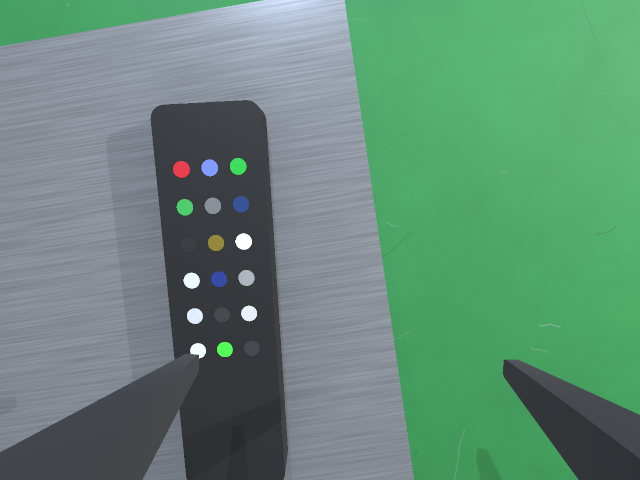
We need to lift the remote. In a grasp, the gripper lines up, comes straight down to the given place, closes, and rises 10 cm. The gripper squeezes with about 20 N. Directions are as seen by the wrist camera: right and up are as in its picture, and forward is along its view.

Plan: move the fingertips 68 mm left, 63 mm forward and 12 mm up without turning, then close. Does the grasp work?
Yes
